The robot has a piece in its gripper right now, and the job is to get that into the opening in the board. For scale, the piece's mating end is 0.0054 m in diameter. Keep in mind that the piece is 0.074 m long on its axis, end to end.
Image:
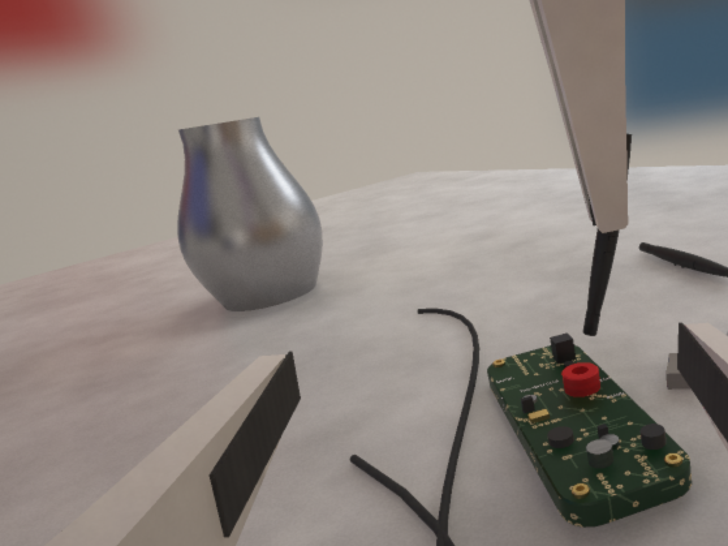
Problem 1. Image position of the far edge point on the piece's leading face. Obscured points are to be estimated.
(589, 331)
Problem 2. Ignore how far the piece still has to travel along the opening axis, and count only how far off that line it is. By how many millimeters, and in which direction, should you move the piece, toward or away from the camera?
27.6 mm toward the camera
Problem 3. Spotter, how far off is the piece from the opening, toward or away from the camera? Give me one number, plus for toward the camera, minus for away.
-27.6 mm
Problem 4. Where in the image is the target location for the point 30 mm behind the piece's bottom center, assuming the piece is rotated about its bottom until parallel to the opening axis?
(579, 257)
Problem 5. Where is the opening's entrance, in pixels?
(580, 370)
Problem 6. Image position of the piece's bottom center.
(589, 333)
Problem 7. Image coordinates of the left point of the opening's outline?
(571, 371)
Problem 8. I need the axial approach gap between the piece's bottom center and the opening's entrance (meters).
0.0009 m
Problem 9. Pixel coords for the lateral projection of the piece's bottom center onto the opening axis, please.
(579, 367)
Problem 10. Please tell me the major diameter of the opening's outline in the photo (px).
17 px
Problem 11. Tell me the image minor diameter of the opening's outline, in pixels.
8 px
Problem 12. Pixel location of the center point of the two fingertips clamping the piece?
(608, 225)
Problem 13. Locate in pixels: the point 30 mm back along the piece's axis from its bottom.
(603, 256)
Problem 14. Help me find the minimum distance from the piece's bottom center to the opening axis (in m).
0.0281 m
